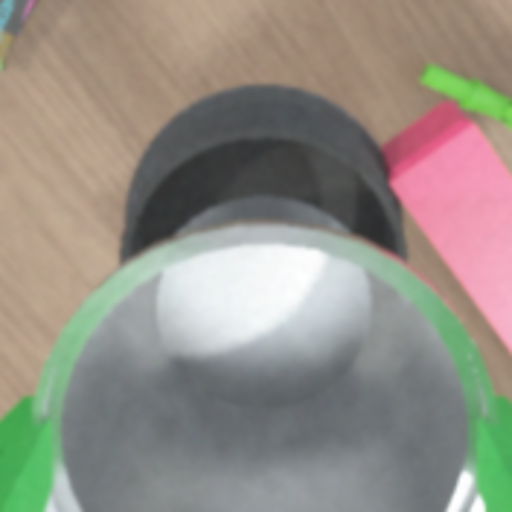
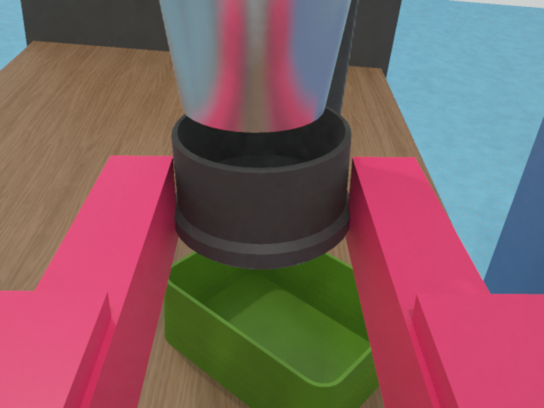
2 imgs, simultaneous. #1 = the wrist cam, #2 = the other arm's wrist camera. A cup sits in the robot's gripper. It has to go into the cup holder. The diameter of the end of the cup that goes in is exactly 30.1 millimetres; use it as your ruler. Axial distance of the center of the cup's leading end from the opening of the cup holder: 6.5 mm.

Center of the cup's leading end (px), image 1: [264, 307]
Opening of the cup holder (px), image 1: [263, 269]
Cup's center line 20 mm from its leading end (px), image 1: [264, 366]
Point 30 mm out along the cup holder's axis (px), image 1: [263, 364]
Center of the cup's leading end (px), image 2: [253, 104]
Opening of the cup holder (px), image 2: [261, 127]
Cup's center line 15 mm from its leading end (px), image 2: [254, 32]
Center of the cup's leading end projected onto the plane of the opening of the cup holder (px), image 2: [253, 132]
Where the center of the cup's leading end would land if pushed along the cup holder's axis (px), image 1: [264, 289]

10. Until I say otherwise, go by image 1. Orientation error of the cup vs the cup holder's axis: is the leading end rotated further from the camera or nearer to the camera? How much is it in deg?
3 degrees further

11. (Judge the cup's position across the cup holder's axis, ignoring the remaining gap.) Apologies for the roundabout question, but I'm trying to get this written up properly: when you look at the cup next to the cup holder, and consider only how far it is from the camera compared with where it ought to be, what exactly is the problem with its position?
It's too far from the camera

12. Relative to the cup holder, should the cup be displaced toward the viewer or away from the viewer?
Toward the viewer

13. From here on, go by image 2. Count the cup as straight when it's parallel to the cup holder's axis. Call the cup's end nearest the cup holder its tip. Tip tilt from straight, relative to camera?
2° toward the camera.

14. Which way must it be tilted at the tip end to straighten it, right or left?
right

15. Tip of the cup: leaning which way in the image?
Left

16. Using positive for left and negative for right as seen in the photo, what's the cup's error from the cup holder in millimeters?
+1.7 mm

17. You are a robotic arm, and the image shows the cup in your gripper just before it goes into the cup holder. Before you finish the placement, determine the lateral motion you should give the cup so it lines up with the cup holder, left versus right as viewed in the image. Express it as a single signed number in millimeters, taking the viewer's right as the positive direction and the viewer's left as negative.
+1.7 mm
